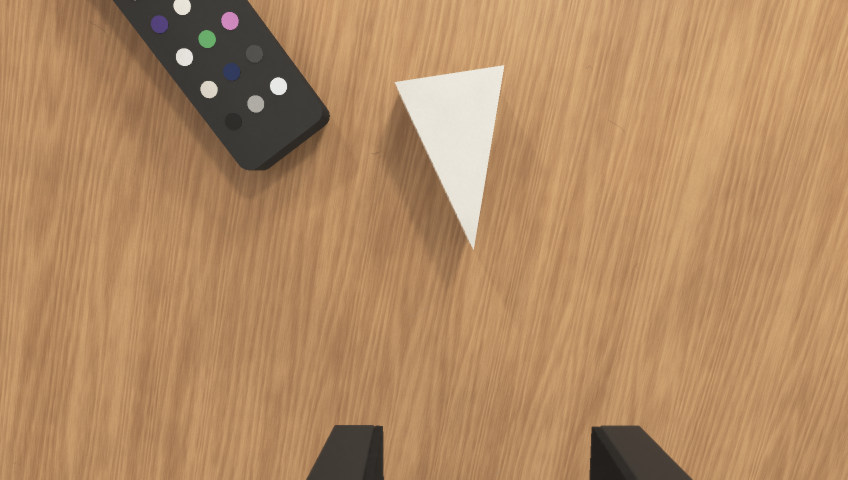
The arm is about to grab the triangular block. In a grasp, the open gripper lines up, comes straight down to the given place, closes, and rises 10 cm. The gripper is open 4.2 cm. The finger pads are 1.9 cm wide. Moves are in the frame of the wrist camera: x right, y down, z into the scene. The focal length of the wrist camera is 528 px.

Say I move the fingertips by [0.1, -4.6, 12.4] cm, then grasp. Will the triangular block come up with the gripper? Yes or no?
Yes

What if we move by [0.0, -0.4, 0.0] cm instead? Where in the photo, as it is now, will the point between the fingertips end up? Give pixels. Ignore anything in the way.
[486, 449]

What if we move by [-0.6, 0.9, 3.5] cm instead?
[450, 443]

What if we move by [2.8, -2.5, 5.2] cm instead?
[558, 312]
